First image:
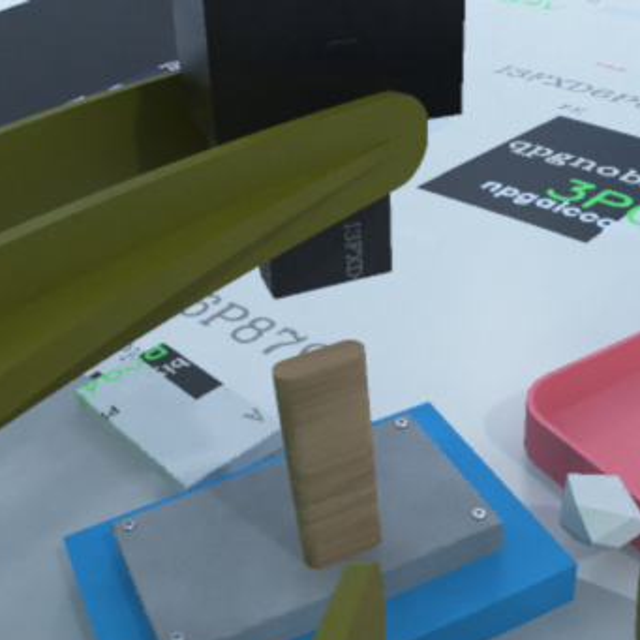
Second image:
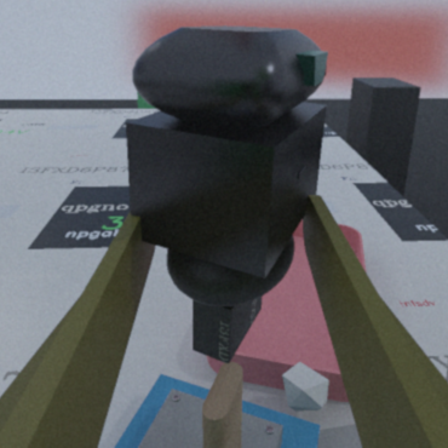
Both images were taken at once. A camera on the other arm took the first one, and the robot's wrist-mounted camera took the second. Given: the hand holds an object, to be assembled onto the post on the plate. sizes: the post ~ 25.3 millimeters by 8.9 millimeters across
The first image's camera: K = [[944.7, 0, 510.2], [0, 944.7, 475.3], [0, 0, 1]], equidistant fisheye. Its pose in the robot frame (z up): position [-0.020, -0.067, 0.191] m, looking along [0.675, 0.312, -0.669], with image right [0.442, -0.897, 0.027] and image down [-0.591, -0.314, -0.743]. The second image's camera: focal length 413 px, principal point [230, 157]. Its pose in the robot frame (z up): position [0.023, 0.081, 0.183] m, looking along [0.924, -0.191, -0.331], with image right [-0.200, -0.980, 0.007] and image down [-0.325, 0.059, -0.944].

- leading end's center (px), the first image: [325, 273]
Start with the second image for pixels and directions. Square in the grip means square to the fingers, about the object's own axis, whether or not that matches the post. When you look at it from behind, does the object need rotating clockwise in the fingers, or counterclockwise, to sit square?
counterclockwise
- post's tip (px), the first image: [318, 358]
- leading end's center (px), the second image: [229, 327]
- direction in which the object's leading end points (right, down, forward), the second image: [-0.04, 0.94, 0.33]
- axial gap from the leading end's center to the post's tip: 24.2 mm
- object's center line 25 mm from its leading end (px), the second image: [231, 266]
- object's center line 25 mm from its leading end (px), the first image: [319, 179]
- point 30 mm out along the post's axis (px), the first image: [307, 255]
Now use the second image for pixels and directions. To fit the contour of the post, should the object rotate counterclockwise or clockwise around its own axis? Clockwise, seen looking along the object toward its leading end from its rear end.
counterclockwise
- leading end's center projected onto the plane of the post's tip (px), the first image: [333, 355]
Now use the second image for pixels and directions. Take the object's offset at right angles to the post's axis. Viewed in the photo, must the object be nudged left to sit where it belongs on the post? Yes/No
Yes
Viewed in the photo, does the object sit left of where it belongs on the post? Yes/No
No
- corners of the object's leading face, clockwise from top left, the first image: [259, 274], [373, 247], [393, 272], [273, 301]
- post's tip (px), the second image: [223, 388]
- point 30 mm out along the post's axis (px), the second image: [223, 321]
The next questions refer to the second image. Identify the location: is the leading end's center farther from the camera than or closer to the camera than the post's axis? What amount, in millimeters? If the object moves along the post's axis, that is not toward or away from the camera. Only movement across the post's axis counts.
3.5 mm farther
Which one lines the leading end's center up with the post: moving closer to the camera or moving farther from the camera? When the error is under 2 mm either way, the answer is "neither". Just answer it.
closer
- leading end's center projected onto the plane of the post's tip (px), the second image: [228, 380]
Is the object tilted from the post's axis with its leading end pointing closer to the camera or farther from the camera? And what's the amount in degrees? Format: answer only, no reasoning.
0°
